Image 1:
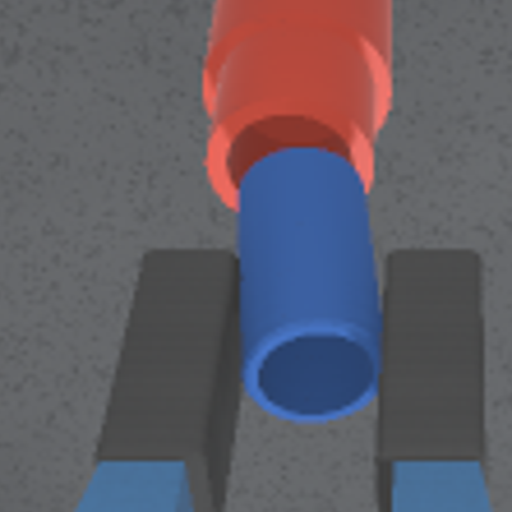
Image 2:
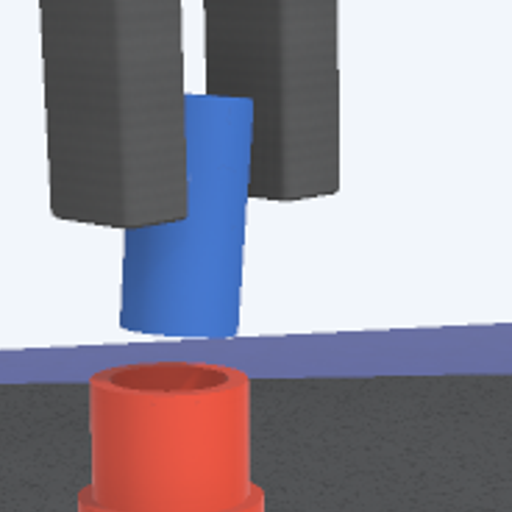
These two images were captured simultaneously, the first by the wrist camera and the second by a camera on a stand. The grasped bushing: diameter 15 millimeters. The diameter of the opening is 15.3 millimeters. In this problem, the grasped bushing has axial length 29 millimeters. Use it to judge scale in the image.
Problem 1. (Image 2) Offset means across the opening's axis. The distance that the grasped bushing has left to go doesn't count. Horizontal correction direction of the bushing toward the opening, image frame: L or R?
L

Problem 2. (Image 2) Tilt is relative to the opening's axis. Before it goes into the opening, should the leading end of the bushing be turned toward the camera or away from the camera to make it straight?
away

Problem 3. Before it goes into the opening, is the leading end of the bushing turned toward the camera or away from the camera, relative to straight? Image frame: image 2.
toward

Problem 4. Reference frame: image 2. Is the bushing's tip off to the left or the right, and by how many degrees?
The left, 4°

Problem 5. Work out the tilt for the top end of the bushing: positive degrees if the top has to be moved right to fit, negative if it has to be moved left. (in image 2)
-4°

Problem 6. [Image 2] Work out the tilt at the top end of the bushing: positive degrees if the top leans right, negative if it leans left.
+4°
